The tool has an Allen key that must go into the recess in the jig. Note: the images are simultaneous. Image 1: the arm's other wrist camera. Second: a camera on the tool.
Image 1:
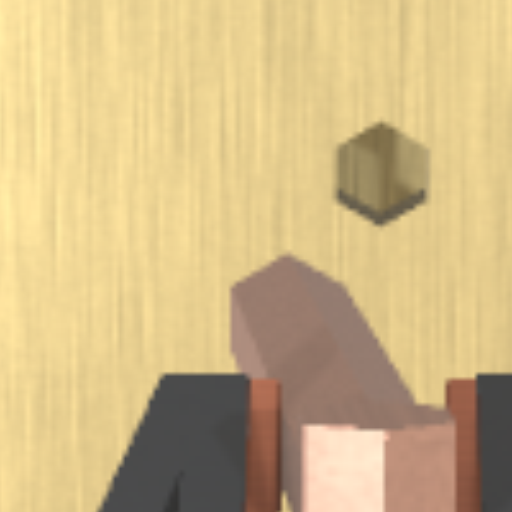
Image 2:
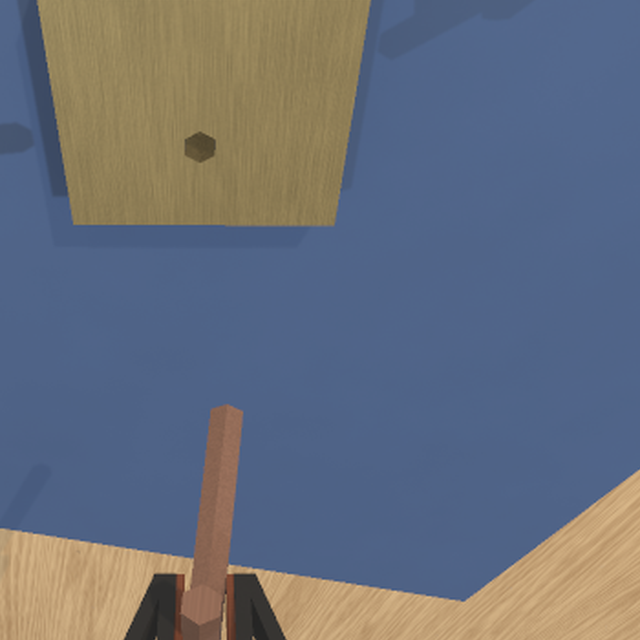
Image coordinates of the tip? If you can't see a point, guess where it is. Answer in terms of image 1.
[287, 317]
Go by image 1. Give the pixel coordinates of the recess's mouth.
[381, 174]
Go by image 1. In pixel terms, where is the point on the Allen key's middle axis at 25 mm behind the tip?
[321, 388]
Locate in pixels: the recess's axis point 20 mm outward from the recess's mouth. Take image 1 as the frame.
[382, 204]
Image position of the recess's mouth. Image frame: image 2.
[200, 147]
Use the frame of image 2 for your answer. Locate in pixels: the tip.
[226, 414]
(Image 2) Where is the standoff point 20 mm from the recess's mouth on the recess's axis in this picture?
[199, 207]
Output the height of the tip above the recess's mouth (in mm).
79
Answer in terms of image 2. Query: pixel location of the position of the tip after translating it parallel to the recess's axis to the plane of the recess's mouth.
[224, 149]
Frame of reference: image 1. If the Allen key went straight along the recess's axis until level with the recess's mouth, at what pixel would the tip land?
[307, 167]
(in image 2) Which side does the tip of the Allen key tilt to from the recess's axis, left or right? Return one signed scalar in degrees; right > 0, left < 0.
5.5
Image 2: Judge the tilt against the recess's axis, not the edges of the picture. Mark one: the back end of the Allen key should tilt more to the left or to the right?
right
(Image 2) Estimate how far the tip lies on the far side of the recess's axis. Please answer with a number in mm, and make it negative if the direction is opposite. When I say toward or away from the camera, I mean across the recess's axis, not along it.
1
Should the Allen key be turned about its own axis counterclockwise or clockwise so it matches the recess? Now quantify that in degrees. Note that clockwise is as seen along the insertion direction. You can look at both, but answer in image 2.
0.0°
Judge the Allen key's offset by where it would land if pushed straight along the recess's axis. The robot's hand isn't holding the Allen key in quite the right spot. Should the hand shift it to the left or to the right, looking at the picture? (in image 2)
It should shift it to the left.
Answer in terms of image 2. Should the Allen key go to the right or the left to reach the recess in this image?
The left
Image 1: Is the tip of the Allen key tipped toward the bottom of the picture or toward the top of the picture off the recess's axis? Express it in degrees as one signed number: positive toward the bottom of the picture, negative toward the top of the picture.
-0.1
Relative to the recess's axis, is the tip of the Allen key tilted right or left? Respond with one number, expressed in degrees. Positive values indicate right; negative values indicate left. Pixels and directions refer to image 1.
-5.5
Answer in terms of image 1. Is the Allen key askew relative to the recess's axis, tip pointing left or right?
left
